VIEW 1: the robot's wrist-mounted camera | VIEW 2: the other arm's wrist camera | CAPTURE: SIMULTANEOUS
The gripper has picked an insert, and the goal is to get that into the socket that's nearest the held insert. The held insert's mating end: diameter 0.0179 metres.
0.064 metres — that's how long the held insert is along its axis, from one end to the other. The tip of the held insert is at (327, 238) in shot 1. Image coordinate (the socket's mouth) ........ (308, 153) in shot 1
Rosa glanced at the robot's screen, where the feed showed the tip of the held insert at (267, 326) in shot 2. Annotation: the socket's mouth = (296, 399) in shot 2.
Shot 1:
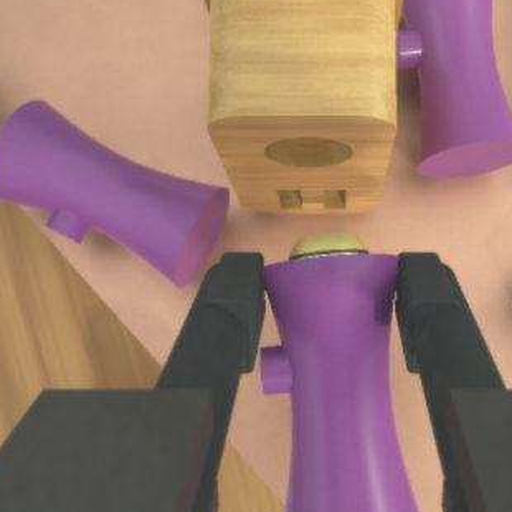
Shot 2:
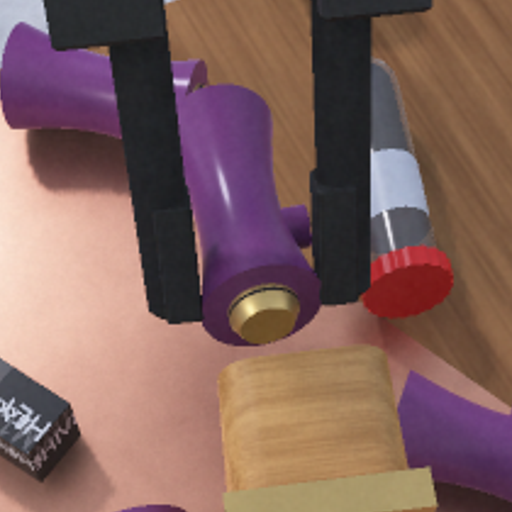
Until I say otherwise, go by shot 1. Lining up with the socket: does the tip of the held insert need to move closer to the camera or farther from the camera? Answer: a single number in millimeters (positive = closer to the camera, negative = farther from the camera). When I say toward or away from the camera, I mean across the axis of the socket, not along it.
-1
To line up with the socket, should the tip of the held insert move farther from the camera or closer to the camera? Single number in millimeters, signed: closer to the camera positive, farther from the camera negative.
-1
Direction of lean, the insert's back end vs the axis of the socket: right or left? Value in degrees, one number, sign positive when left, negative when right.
-5
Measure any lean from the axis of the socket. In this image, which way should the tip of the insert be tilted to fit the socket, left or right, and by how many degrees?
Right, 5 degrees
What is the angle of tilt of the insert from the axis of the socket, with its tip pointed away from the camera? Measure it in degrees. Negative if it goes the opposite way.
-4
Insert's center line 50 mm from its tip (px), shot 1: (346, 465)
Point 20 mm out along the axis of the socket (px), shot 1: (308, 238)
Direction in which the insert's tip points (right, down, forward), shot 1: [-0.09, -0.99, 0.07]
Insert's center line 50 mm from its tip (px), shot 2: (226, 172)
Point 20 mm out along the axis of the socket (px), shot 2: (285, 328)
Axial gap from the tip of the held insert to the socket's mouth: 20 mm
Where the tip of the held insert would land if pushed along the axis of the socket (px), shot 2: (279, 398)
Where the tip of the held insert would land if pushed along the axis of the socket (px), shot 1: (327, 151)
